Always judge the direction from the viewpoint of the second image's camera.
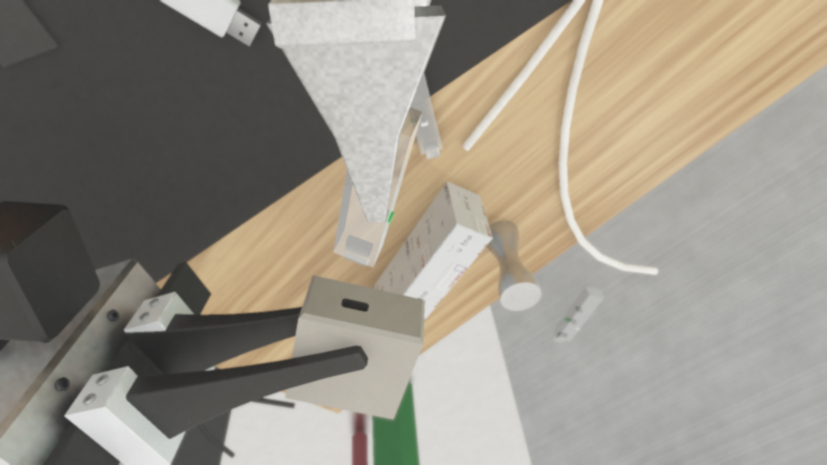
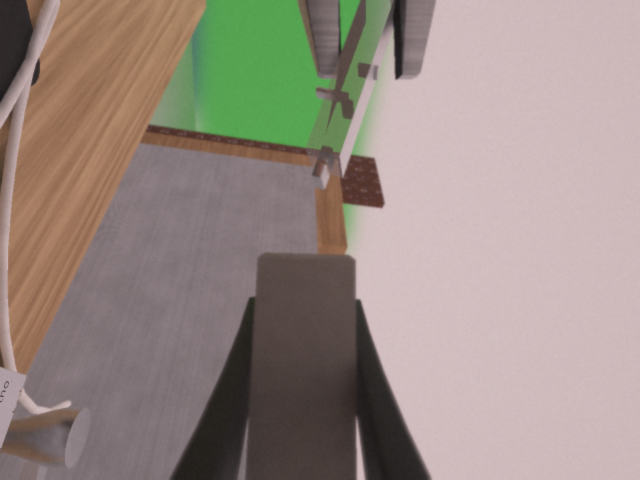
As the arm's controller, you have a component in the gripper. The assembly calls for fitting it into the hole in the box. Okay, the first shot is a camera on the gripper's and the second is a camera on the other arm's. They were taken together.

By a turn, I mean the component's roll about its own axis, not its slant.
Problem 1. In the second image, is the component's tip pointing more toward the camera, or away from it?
Toward
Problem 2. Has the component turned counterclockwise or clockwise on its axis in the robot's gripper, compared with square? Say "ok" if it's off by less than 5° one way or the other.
Counterclockwise
